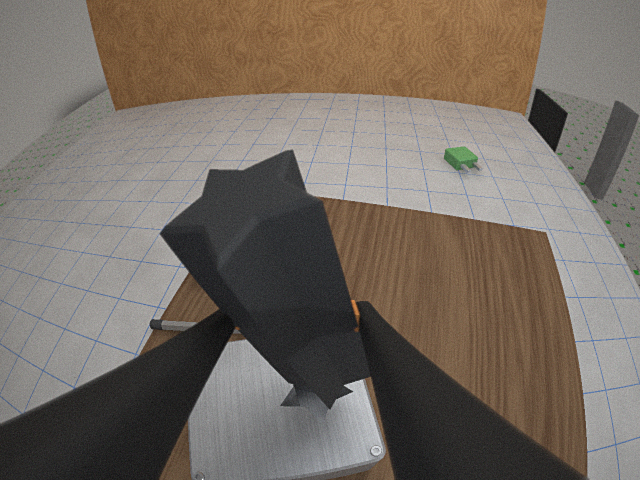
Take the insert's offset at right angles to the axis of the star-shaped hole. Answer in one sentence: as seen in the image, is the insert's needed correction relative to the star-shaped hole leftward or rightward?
Its needed correction is leftward.
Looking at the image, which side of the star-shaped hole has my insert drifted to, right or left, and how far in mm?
Right, 9 mm
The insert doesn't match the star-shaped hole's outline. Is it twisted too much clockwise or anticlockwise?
clockwise
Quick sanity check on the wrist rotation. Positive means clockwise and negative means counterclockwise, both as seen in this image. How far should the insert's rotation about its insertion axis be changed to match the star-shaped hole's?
-11°
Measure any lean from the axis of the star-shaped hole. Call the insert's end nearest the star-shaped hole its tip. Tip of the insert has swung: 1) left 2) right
2
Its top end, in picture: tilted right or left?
left
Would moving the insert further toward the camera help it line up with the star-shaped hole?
No
